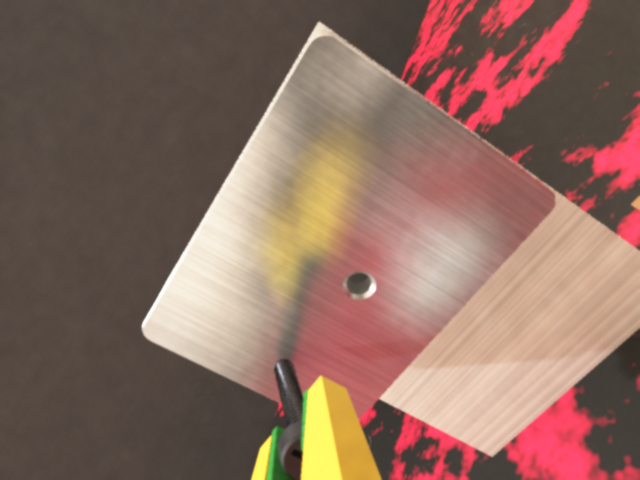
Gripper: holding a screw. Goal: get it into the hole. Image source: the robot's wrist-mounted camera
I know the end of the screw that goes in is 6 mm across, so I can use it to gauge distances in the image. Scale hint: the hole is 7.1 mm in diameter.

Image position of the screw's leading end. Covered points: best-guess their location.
(283, 367)
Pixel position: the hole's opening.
(359, 285)
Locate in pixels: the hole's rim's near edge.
(359, 274)
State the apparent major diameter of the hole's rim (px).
25 px
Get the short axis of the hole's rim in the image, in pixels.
22 px
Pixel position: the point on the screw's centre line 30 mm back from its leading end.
(298, 422)
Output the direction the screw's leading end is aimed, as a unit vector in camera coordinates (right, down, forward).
[-0.19, -0.19, 0.96]
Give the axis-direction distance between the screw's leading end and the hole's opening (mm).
2.9 mm
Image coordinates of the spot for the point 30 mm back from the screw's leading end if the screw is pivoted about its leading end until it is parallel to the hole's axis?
(274, 450)
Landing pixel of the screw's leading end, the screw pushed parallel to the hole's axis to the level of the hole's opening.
(284, 360)
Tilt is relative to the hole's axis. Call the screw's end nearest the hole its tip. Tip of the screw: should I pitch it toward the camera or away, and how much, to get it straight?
Toward, 15°
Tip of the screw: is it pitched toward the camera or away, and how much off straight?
Away, 15°
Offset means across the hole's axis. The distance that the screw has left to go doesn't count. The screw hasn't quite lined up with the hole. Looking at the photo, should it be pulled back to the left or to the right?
It should be pulled back to the right.
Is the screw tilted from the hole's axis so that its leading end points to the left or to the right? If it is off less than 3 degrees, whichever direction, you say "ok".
Left
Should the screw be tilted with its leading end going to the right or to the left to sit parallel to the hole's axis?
Right
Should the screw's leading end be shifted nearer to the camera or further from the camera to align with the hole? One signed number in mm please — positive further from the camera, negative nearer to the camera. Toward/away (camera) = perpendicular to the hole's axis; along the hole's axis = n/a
-26.2
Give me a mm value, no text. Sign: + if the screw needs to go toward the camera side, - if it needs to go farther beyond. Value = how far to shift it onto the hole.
26.2
